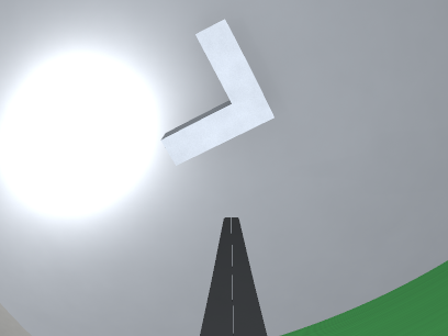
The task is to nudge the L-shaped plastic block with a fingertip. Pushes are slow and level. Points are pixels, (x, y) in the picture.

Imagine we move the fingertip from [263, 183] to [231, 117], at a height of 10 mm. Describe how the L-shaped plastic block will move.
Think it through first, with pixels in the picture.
In the picture, it goes mostly up.
The center of mass is at [221, 100].
The push's line passes through the center of mass.
Pushing up, through the center of mass, slides it with almost no turn.
Answer: It slides along with almost no turn.
